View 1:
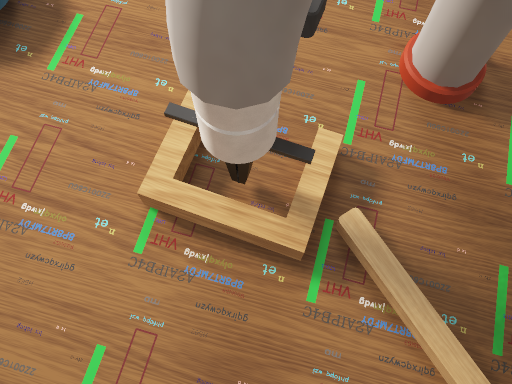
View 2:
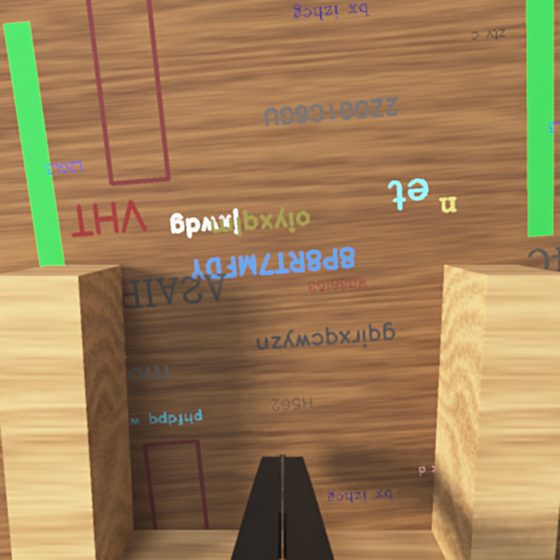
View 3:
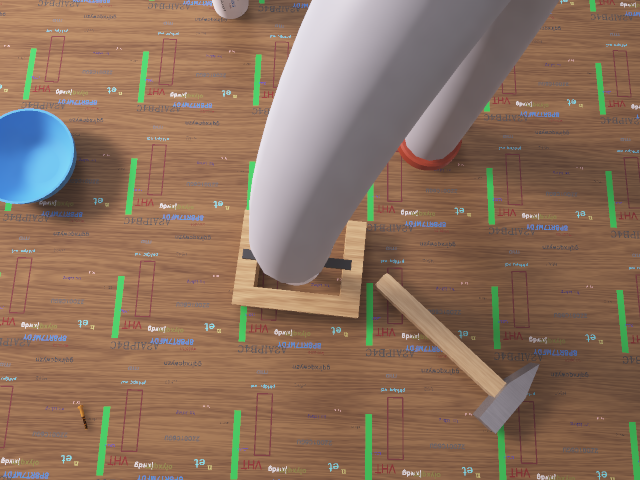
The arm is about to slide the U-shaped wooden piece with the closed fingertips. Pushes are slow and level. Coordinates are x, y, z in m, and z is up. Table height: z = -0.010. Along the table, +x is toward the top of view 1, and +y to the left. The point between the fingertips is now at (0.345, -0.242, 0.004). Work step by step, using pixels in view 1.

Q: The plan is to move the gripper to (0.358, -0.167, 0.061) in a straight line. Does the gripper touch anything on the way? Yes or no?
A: Path of the gripper's tip: (241, 176) to (154, 136)
Height above the table: 0.014 m to 0.071 m
Nothing is in the way.
Answer: No
